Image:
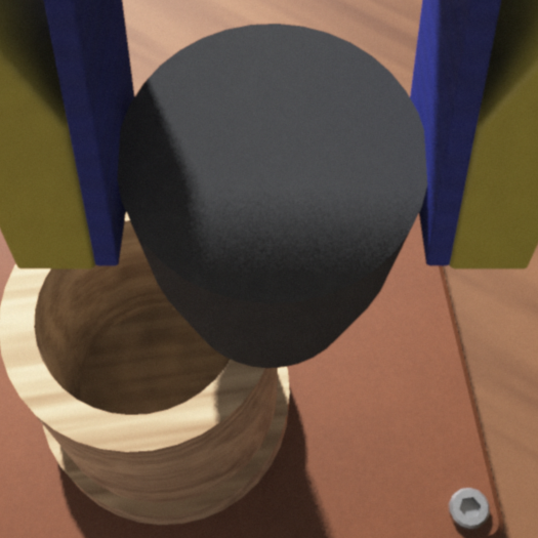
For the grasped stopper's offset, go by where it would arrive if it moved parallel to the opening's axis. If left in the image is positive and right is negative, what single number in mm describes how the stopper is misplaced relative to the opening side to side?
-17.1 mm
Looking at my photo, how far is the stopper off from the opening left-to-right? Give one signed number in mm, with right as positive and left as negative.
+17.1 mm
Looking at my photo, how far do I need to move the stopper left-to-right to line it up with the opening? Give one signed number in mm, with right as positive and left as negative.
-17.1 mm
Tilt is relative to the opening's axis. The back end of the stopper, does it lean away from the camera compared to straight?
No
